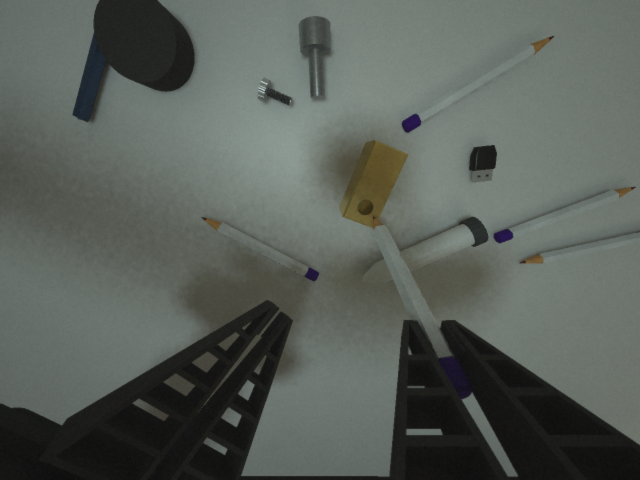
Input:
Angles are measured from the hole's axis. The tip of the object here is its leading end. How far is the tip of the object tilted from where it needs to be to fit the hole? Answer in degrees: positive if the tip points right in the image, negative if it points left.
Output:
-5°

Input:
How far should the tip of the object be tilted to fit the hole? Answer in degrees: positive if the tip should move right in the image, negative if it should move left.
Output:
+5°

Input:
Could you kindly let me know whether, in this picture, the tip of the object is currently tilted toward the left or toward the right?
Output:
The tip is tilted toward the left.

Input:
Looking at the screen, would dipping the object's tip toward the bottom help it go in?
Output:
Yes

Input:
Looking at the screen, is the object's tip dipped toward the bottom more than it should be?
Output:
No

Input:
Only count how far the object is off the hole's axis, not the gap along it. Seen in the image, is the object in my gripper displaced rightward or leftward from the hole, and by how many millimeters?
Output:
Rightward, 4.3 mm

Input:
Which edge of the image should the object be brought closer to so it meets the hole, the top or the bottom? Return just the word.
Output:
top

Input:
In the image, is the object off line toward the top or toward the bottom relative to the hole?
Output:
Toward the bottom

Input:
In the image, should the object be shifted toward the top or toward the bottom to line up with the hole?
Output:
Toward the top
